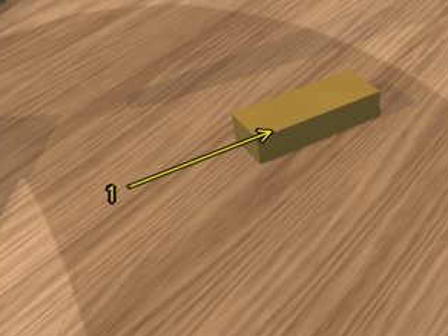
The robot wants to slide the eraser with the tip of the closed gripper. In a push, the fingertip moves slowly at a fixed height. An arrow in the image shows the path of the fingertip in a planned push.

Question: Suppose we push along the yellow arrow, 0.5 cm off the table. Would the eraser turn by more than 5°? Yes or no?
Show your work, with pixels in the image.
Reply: The push goes from (129, 186) to (270, 131).
In the image, it goes mostly right.
The center of mass is at (307, 114).
The push's line passes through the center of mass.
Pushing right, through the center of mass, slides it with almost no turn.
Answer: No
